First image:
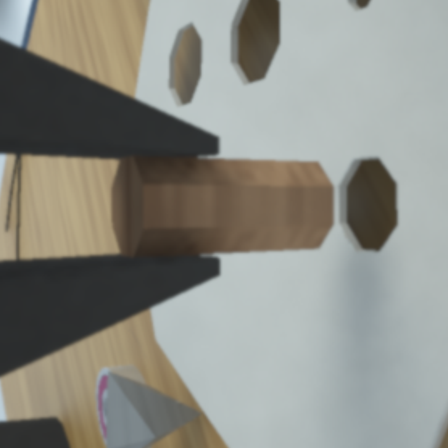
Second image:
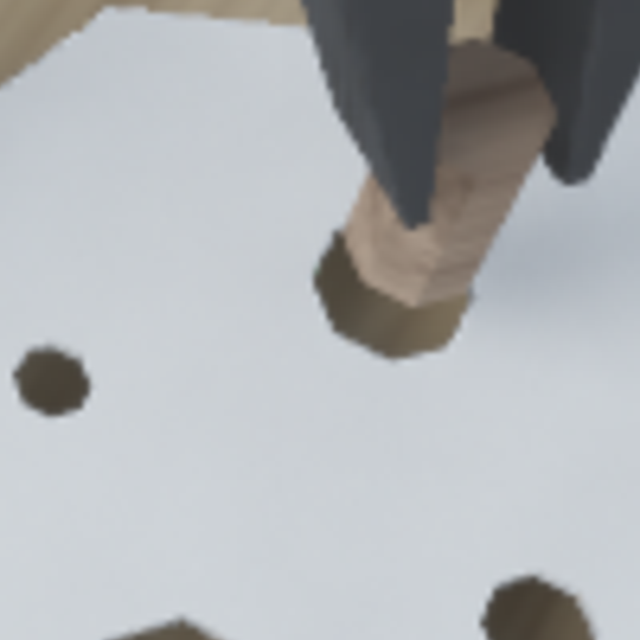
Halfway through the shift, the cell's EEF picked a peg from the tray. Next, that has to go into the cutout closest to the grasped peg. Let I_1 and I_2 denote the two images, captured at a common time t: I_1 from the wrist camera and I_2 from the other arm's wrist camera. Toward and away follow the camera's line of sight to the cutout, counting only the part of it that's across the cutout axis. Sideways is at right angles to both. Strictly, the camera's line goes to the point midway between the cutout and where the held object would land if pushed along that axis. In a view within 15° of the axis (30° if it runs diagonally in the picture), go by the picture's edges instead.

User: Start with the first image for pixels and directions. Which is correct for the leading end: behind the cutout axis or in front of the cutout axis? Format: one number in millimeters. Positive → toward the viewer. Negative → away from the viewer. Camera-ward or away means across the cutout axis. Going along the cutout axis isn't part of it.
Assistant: 0.0
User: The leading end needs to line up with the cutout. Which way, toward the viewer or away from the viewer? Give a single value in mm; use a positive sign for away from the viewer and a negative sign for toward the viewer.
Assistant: 0.0
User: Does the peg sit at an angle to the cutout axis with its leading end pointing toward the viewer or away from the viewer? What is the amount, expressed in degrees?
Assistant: 0.0 degrees
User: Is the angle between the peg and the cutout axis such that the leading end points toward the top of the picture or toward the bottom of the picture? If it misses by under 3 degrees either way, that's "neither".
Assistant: neither
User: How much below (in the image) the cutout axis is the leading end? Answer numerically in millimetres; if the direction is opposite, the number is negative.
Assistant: 0.0
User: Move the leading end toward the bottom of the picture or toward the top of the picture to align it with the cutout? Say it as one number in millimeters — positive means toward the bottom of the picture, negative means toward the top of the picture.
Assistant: 0.0
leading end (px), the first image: [308, 205]
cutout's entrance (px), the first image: [365, 204]
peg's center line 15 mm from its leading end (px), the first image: [215, 206]
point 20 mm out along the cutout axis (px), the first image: [252, 205]
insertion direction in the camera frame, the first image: [0.85, 0.00, 0.52]
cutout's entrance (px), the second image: [392, 285]
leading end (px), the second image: [414, 240]
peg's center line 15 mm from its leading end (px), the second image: [447, 170]
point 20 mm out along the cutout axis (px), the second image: [434, 197]
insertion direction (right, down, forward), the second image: [-0.02, 0.54, 0.84]
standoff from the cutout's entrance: 10.6 mm
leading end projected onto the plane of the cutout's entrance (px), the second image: [392, 285]
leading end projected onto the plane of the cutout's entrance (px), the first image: [365, 204]
